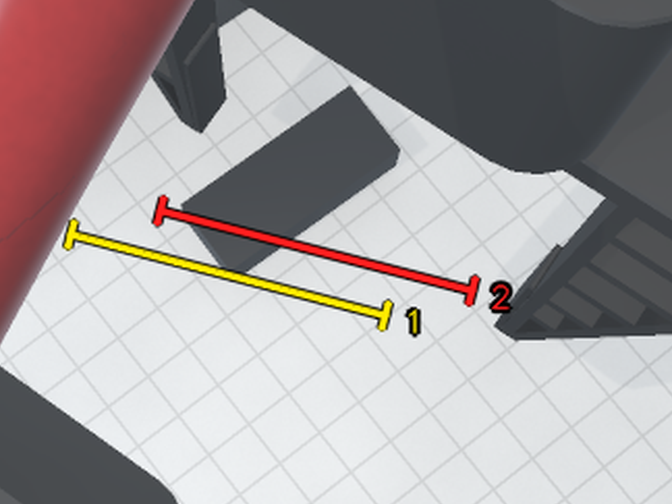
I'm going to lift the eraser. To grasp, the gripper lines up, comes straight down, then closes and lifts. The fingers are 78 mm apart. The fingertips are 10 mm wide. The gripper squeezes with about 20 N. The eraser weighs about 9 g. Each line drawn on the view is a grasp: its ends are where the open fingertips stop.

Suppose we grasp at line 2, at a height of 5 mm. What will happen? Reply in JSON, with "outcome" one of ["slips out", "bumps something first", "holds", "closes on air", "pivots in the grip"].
{"outcome": "holds"}
